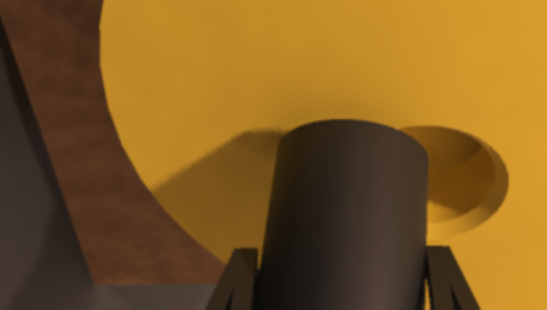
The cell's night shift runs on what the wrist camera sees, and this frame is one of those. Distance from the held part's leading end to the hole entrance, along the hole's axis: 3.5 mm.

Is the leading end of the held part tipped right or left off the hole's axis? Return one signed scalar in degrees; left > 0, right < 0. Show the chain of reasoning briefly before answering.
Leading end at (352, 157)
20 mm back along its center line: (341, 282)
If it were straight, that would be at (349, 264)
The difference has a component of 9.5 px left
At about 6.97 px/mm, that's 9.5 / 6.97 = 1.4 mm
Its tail end leans asin(1.4 / 20) = 4° that way, so its leading end points right
So: -4

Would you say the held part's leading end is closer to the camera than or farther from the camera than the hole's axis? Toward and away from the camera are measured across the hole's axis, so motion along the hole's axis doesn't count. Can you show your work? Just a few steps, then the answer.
Leading end at (352, 157), hole at (424, 185)
Gap along the axis ≈ 3.5 mm
Pushed straight in, it lands at (353, 141)
Its miss has a component of 45.2 px closer to the camera
Scale that way ≈ 4.16 px/mm
Offset = 45.2 / 4.16 = 10.9 mm
So: Closer

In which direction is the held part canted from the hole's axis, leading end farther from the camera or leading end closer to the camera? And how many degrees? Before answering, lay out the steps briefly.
If it were straight, the held part would be seen about 47° from end-on
It's seen about 63° from end-on
Its tail end leans 63 - 47 = 16° farther from the camera, so its leading end points closer to the camera
So: Closer, 16°

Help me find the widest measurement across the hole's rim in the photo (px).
144 px

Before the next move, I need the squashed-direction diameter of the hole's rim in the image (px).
98 px

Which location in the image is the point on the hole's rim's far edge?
(423, 232)

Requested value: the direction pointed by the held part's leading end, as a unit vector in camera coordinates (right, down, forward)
[0.08, -0.76, 0.65]
